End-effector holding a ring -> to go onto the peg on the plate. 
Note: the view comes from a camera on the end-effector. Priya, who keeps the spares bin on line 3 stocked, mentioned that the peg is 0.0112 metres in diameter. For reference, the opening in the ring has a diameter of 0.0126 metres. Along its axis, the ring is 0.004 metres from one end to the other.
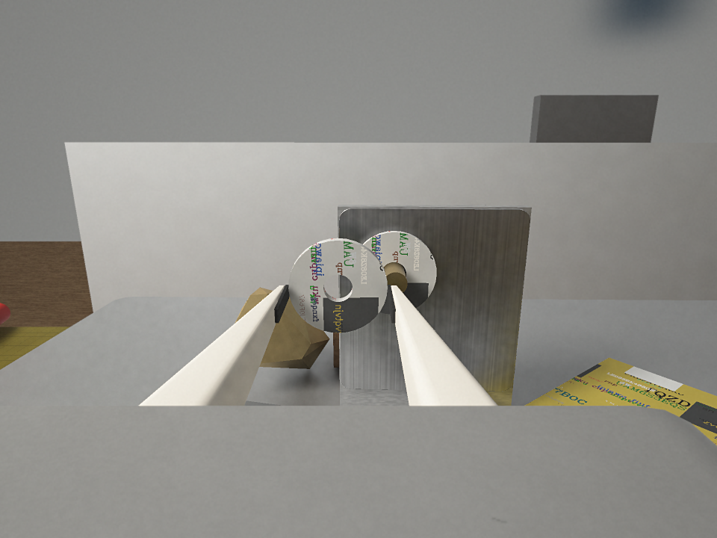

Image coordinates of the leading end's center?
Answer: (338, 284)

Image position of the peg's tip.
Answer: (395, 283)

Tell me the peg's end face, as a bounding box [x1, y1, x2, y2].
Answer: [383, 272, 407, 295]

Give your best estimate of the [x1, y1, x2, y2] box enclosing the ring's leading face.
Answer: [289, 238, 386, 328]

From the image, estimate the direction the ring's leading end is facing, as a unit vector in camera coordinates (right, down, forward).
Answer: [-0.02, -0.33, 0.94]

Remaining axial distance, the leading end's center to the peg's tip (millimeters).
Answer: 12 mm

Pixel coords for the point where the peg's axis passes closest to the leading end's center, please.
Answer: (396, 291)

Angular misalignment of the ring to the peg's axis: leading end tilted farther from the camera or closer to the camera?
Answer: closer

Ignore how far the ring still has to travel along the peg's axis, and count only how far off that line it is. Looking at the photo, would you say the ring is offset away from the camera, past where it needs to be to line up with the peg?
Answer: No

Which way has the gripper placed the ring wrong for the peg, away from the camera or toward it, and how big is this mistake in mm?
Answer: Toward the camera, 3 mm.

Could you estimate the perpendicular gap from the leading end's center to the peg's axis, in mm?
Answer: 26
